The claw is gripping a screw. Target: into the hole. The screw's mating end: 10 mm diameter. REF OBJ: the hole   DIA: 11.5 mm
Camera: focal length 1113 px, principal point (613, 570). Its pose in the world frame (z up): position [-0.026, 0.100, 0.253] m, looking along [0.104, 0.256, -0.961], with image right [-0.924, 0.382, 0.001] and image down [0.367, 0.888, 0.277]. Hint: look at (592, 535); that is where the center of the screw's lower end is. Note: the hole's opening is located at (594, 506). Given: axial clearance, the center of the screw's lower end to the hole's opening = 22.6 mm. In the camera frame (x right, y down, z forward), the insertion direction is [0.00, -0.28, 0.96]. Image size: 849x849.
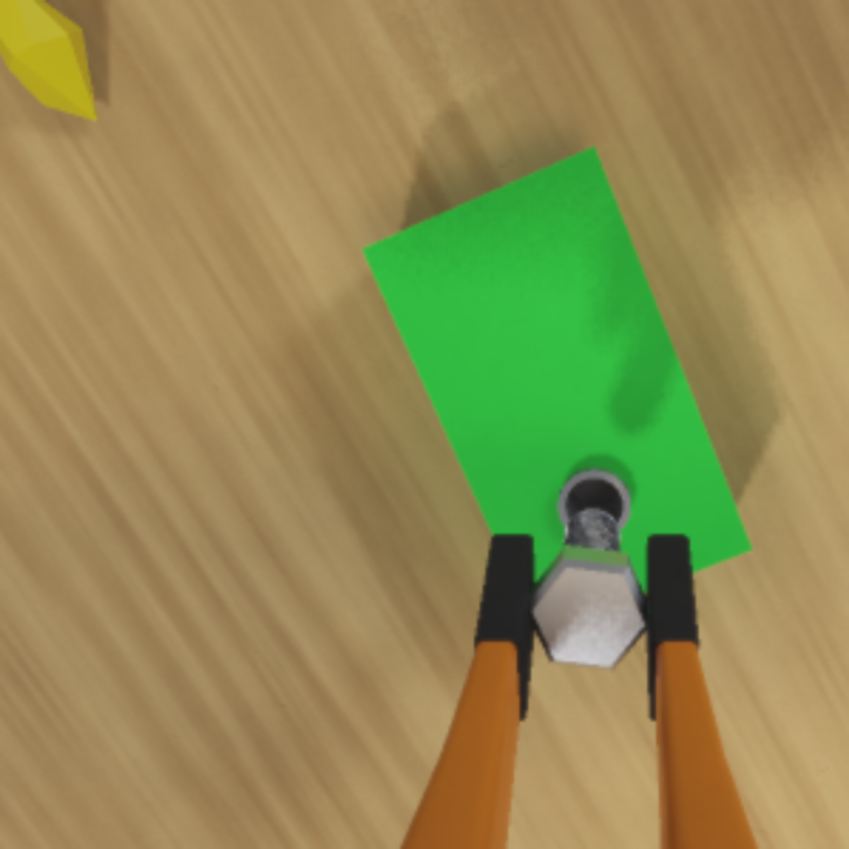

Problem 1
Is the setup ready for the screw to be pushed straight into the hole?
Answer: Yes. It's lined up and straight, so slide it straight in.

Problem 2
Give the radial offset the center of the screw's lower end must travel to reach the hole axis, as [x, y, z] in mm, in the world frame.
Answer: [-0.1, -0.1, 0.0]

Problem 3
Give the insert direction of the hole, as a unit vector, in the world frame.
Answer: [0.00, 0.00, -1.00]
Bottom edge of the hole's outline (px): (594, 534)
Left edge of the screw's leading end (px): (565, 535)
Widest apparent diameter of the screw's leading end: 54 px
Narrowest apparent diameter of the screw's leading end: 52 px
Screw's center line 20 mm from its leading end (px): (590, 566)
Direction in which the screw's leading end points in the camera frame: [-0.01, -0.29, 0.96]
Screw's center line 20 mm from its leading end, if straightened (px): (590, 565)
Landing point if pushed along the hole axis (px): (594, 506)
